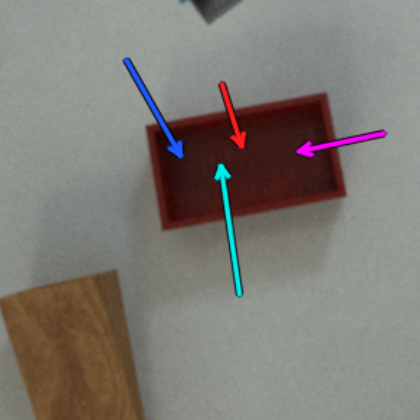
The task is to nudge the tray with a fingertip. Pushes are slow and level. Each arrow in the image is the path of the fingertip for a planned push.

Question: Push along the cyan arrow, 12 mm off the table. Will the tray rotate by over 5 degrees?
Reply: Yes
